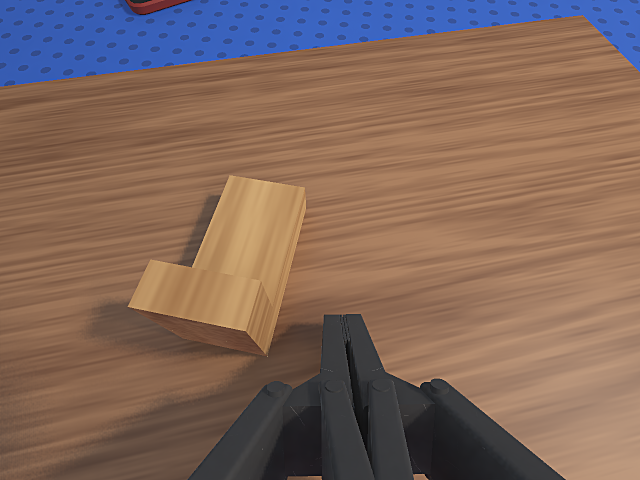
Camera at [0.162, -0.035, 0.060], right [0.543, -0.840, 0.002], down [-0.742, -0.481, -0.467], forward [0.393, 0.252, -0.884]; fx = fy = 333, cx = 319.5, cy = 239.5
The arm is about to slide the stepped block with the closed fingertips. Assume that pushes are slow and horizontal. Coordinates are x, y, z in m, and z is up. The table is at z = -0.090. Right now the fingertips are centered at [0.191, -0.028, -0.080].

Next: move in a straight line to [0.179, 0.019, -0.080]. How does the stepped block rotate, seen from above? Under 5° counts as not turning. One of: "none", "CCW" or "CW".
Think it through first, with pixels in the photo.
The push goes from [342, 338] to [236, 301].
In the photo, it goes mostly left.
The center of mass is at [238, 269]. Projected to the push's height, it's at [241, 274].
The push's line passes below the center of mass.
Pushing left, below the center of mass, turns it clockwise.
Answer: CW

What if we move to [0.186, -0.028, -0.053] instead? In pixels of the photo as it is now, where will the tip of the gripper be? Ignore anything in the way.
[339, 333]

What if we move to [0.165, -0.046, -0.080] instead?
[348, 426]

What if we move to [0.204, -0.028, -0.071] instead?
[360, 305]

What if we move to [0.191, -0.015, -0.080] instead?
[317, 321]
